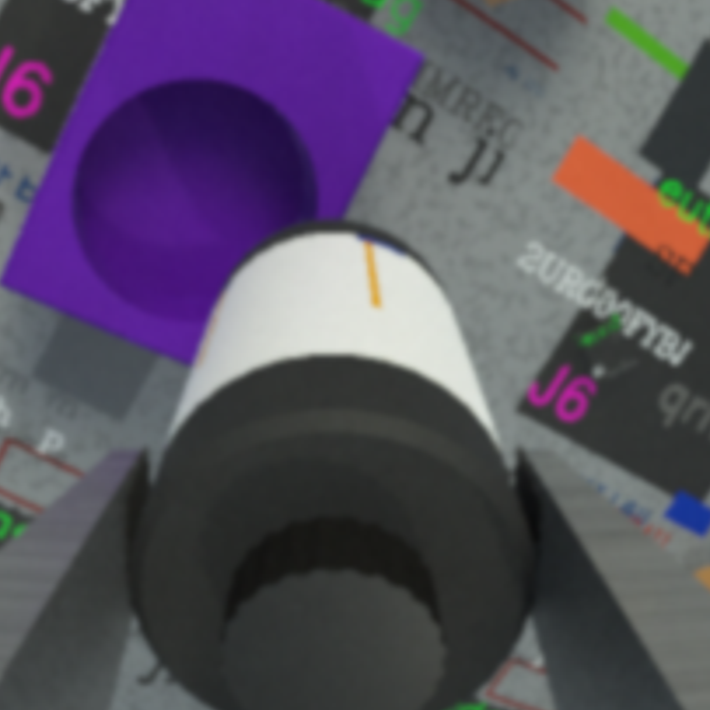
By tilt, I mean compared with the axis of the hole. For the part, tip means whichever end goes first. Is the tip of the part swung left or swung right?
It's swung right.
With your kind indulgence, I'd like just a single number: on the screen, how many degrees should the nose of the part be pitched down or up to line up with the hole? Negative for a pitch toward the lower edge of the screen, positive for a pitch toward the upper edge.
-1.9°
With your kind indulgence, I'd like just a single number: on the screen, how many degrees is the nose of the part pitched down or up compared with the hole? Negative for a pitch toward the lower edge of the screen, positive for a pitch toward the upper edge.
+1.9°
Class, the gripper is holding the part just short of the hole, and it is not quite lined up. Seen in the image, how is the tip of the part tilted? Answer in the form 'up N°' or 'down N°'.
up 1.9°
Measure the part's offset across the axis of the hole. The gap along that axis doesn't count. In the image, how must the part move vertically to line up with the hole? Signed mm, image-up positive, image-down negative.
+25.7 mm
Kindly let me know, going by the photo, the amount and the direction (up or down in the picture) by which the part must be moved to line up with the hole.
Up, 25.7 mm
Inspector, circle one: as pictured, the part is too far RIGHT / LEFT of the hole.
Right
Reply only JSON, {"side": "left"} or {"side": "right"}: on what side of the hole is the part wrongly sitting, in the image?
{"side": "right"}
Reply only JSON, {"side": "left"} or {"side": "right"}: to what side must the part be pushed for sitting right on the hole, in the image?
{"side": "left"}
